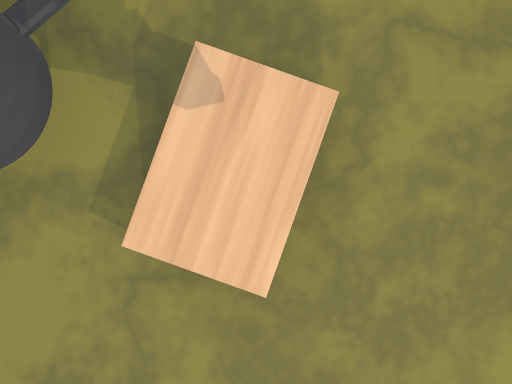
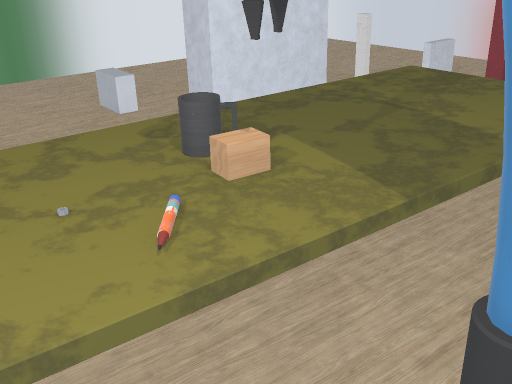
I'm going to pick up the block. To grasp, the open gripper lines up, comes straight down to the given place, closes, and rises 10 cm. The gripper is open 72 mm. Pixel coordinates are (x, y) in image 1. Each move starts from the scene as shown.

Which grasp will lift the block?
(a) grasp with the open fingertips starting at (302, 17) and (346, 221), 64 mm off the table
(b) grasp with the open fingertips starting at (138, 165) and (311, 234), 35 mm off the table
(b)

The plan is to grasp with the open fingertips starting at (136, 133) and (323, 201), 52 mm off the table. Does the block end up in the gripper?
Yes.

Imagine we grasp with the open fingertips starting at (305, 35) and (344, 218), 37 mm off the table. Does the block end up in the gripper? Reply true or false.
false

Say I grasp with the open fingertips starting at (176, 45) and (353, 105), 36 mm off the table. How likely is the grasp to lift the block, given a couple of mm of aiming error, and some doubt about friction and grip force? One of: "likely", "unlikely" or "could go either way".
likely

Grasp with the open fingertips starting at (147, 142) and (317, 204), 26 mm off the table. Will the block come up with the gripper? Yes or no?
Yes

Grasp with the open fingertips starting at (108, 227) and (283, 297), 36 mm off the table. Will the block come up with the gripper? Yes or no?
Yes

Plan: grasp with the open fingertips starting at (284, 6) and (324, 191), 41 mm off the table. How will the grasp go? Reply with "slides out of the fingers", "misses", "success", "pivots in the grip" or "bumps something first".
slides out of the fingers

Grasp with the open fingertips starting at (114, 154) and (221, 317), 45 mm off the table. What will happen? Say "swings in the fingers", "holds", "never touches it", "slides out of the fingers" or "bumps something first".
slides out of the fingers

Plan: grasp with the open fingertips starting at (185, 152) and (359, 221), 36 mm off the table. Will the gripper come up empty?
Yes.

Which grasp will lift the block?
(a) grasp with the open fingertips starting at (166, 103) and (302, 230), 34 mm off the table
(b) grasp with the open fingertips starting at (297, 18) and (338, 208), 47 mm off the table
(a)
